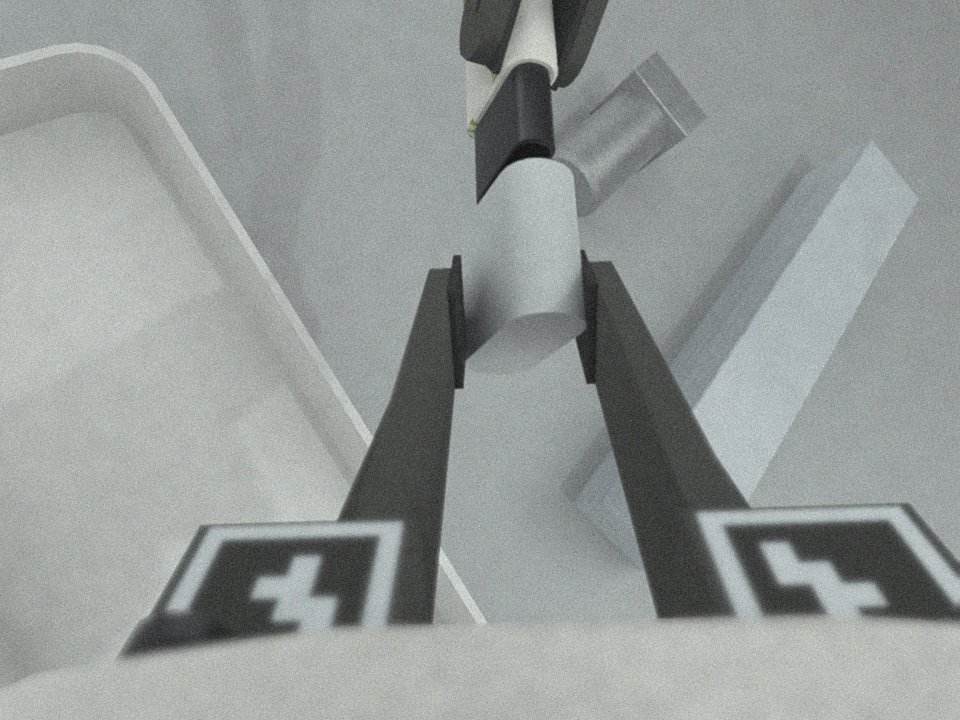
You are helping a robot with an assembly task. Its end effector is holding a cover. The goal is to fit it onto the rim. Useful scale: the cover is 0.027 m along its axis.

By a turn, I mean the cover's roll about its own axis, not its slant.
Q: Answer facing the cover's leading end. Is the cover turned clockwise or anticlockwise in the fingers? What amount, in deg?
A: anticlockwise, 25°

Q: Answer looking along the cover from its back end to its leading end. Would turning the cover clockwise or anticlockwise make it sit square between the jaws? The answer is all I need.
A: anticlockwise

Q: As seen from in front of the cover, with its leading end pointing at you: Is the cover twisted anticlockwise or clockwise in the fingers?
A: anticlockwise
